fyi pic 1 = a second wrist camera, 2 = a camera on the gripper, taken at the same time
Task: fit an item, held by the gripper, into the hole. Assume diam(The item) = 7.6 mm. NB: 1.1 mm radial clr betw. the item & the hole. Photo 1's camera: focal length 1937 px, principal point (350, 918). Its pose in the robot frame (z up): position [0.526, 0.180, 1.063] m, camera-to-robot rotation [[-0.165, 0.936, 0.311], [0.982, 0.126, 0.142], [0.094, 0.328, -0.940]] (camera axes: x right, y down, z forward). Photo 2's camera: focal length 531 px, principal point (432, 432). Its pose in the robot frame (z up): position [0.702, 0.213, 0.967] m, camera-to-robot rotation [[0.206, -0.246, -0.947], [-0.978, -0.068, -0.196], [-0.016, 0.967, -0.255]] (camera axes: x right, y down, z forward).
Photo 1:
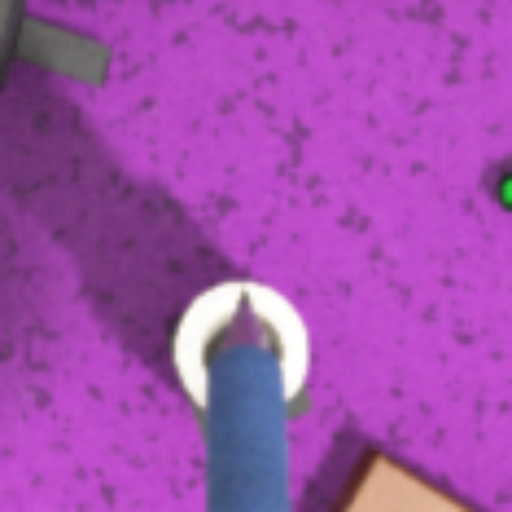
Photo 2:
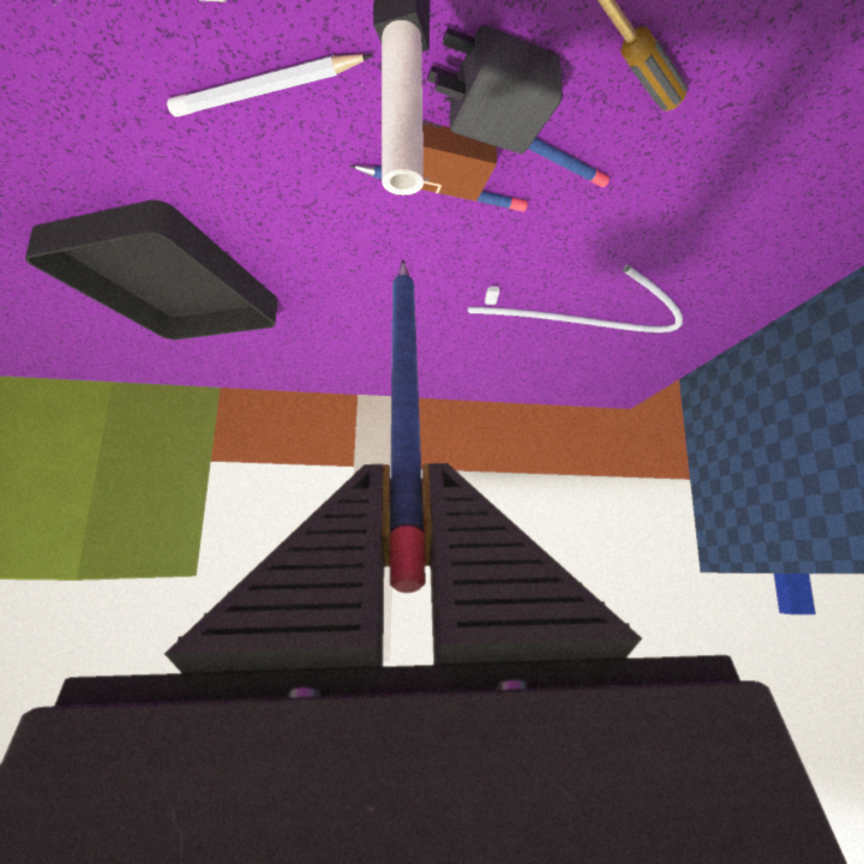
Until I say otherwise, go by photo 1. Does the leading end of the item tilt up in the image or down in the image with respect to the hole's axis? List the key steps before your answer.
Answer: Leading end at (244, 291)
30 mm back along its center line: (246, 462)
If it were straight, that would be at (246, 262)
The difference has a component of 197.0 px down in the image
At about 11.77 px/mm, that's 197.0 / 11.77 = 16.7 mm
Its tail end leans asin(16.7 / 30) = 34° that way, so its leading end points up in the image
Final answer: Up
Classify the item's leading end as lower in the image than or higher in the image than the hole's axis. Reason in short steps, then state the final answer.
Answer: Leading end at (244, 291), hole at (242, 352)
Gap along the axis ≈ 28.3 mm
Pushed straight in, it lands at (243, 311)
Its miss has a component of 41.1 px up in the image
Scale that way ≈ 9.05 px/mm
Offset = 41.1 / 9.05 = 4.5 mm
Final answer: Higher
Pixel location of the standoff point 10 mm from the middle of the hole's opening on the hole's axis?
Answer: (242, 347)
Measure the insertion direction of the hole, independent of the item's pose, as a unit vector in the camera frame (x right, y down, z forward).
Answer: [-0.06, -0.23, 0.97]
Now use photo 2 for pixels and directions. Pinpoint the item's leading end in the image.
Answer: (403, 260)
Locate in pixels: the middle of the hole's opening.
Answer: (402, 182)
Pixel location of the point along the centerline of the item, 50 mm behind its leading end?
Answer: (404, 344)
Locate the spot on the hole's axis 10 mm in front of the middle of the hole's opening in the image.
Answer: (403, 207)
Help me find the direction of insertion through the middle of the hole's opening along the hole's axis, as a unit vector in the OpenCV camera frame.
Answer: [-0.01, -0.99, 0.15]
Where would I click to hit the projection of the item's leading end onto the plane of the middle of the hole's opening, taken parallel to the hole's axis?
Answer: (402, 189)
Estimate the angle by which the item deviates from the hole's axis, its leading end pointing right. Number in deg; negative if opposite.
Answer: 0
